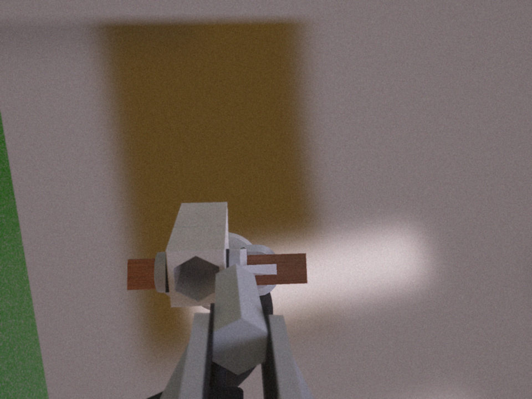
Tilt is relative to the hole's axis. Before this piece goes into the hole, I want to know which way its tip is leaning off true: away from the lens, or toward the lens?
Away from the lens
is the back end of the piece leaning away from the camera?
no
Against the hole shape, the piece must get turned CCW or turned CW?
CCW
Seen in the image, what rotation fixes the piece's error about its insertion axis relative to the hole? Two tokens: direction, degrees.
anticlockwise 5
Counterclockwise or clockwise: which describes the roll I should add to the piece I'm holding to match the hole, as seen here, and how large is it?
Counterclockwise, 5°.
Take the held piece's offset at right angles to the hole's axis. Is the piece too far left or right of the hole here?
right
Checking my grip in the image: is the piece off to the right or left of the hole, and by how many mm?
Right, 15.4 mm
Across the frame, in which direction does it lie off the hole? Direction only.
right
